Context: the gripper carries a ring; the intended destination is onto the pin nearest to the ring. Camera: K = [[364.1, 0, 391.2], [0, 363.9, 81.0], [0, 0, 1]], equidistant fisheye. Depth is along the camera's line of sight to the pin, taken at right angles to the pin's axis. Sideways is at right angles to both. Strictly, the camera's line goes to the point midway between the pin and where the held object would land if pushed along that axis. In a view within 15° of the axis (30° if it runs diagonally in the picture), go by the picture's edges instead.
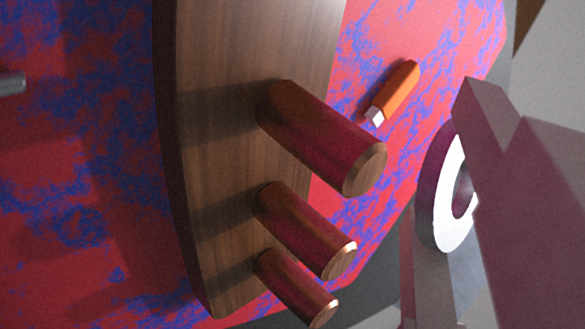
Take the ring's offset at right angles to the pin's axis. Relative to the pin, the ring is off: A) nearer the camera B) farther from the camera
B
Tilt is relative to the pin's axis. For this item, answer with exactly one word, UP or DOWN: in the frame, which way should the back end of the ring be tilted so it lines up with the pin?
DOWN
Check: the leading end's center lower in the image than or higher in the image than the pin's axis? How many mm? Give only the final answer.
Higher, 11.4 mm
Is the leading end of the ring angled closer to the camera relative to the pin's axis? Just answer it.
No
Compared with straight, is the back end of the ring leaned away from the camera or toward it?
Toward the camera
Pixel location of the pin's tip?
(370, 174)
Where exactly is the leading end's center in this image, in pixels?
(447, 182)
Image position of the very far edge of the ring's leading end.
(466, 193)
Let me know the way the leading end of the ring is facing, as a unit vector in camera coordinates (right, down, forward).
[-0.83, -0.08, 0.55]
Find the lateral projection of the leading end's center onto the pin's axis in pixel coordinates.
(420, 209)
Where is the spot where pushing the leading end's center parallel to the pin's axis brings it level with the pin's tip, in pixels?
(400, 152)
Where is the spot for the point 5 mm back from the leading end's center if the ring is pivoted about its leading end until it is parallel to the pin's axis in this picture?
(460, 190)
